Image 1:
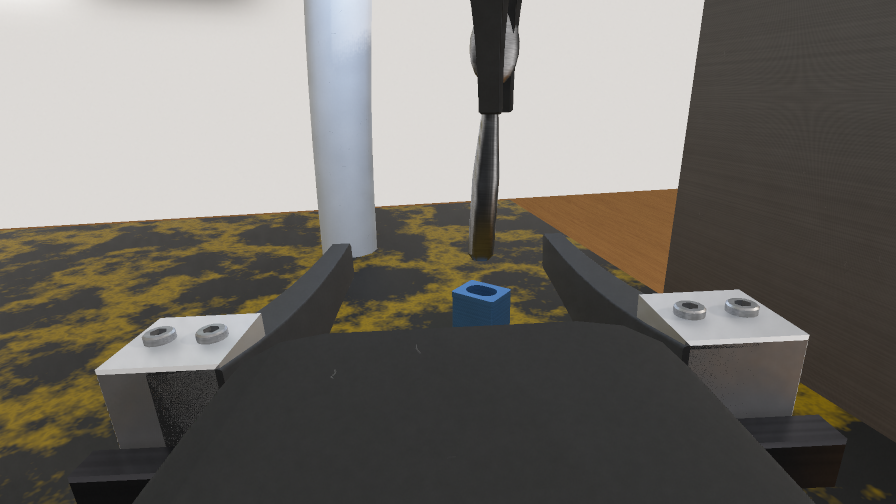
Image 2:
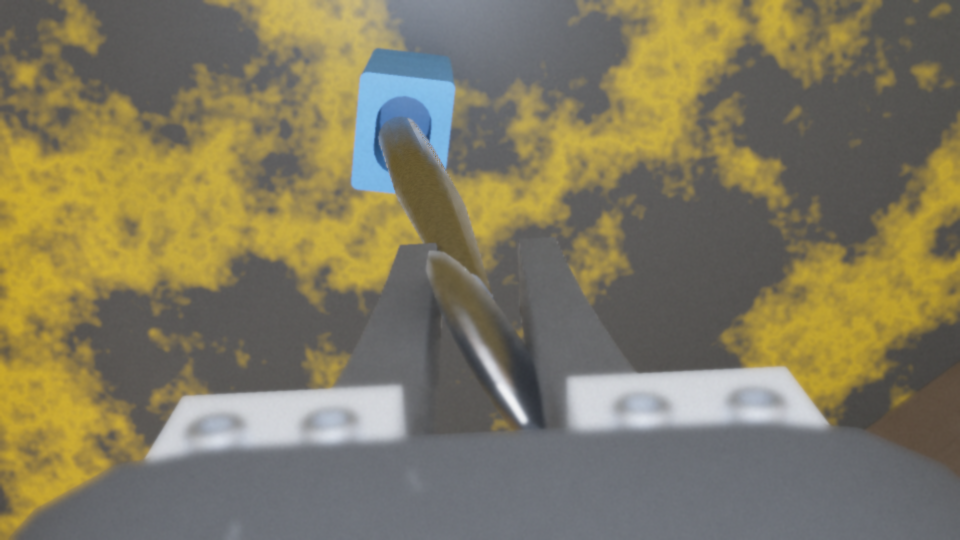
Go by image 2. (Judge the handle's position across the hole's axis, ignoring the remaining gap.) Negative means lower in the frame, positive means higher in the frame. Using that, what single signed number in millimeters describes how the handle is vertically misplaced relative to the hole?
+2 mm
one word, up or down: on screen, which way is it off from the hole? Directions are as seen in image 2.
up
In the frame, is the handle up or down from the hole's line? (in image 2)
It's up from the line in the frame.
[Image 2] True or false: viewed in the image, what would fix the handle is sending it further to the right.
False
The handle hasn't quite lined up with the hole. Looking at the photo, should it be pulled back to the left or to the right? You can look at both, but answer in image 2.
It should be pulled back to the left.
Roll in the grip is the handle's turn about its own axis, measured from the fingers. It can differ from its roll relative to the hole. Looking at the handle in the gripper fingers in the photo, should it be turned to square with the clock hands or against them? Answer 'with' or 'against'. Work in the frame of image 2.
with
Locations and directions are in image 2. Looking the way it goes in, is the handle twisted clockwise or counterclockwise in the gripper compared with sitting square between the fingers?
It's twisted counterclockwise in the gripper.
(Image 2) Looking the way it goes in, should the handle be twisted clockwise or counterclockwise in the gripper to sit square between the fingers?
It should be twisted clockwise in the gripper.
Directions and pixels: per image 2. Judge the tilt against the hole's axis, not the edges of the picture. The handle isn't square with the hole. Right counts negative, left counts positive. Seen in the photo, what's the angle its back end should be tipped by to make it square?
7°
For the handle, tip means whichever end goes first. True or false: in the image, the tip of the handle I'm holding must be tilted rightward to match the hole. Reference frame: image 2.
True
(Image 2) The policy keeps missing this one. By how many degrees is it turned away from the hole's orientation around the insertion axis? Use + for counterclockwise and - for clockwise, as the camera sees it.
41°
